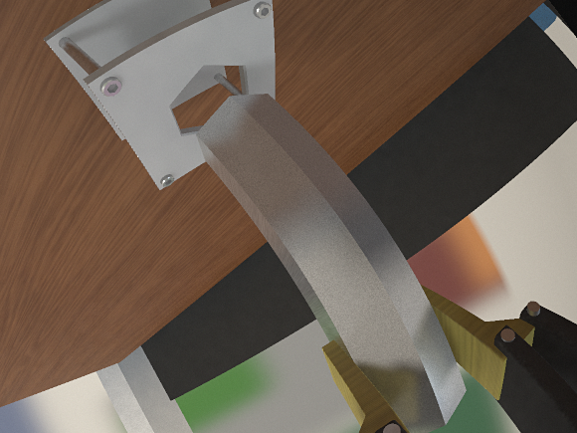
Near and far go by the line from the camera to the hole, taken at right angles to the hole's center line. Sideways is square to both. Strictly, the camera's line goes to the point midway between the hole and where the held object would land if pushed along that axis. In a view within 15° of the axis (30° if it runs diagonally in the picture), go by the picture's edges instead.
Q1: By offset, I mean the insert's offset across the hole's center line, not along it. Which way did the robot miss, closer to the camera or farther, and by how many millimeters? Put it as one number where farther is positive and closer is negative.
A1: +5.5 mm
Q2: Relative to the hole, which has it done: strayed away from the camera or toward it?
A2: away
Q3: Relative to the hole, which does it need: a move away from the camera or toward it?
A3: toward
